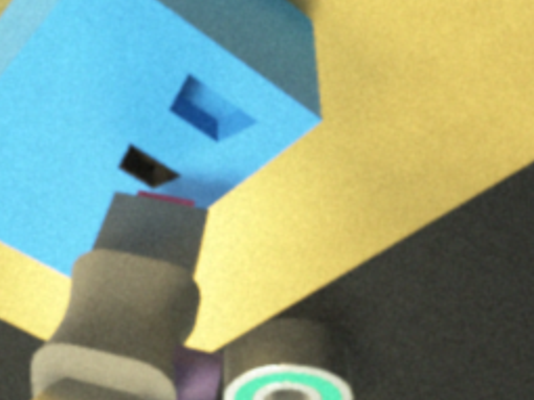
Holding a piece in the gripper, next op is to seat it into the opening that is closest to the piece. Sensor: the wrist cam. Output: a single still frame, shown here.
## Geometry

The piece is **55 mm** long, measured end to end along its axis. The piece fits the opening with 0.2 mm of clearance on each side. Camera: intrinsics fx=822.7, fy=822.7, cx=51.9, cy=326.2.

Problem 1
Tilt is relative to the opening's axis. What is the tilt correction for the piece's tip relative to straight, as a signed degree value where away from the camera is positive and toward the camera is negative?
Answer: -7°
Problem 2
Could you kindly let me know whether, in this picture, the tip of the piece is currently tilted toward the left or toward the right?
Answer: The tip is tilted toward the right.
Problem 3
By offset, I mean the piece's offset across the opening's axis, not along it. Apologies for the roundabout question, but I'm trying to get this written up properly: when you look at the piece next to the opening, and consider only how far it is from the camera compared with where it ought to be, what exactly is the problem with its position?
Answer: It's too far from the camera
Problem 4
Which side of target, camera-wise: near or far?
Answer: Far.
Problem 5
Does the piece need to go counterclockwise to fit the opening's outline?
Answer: No
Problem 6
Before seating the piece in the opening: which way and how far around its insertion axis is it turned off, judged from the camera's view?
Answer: counterclockwise 34°
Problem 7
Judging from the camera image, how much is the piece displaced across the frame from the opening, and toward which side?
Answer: 3.4 mm toward the right
